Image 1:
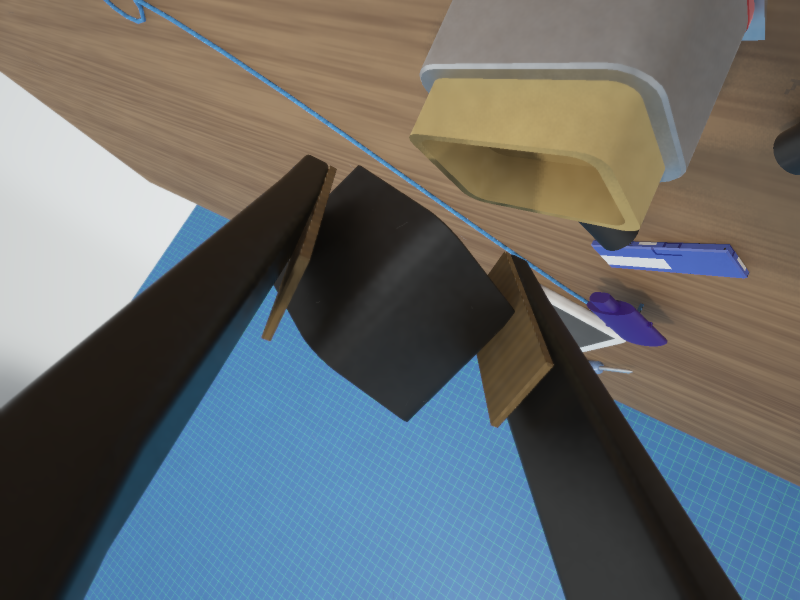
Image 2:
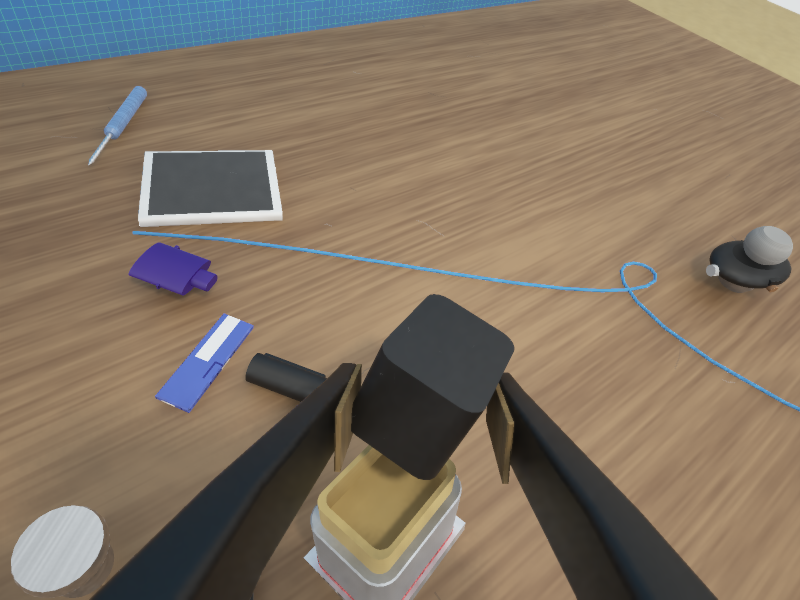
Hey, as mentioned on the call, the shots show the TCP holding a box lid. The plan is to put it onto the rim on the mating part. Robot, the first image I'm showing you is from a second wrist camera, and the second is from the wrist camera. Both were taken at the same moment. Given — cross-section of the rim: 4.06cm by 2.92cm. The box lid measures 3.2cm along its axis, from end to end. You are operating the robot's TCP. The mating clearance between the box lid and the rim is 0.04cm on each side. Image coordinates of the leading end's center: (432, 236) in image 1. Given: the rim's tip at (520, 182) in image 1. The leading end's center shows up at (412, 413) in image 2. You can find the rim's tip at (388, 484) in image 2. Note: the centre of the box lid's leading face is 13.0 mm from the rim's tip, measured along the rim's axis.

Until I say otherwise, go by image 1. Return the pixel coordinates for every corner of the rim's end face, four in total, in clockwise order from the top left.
(400, 132), (604, 154), (644, 234), (470, 199)
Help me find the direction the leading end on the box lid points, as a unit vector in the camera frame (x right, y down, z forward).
[0.71, -0.70, -0.01]
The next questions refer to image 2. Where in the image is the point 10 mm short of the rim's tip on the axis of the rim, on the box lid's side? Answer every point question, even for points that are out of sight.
(389, 469)
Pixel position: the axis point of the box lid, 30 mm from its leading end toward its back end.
(451, 350)
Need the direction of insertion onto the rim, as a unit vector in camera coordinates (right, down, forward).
[-0.03, 0.73, 0.69]
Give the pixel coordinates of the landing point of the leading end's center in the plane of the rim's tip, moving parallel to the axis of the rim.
(411, 434)
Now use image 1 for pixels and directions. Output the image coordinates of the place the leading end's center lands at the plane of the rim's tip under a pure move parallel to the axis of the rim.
(456, 183)
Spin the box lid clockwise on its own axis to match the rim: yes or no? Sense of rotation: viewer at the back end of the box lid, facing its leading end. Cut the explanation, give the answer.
Yes
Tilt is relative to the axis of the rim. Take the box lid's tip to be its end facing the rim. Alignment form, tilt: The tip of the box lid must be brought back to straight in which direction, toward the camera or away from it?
The tip must be brought back 2° away from the camera.
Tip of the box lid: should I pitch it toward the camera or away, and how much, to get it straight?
Away, 2°
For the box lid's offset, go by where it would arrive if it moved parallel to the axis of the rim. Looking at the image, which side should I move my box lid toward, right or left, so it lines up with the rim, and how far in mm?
Right, 12 mm
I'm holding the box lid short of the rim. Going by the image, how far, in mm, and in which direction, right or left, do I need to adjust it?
12 mm, right
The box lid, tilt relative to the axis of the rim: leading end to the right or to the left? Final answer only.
Right
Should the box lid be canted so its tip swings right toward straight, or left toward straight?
Left
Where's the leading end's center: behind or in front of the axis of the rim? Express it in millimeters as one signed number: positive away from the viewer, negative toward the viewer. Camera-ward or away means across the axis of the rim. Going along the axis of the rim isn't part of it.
16
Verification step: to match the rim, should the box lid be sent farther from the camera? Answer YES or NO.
NO
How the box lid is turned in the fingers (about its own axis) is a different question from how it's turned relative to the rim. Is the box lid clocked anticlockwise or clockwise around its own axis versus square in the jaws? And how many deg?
Clockwise, 22°
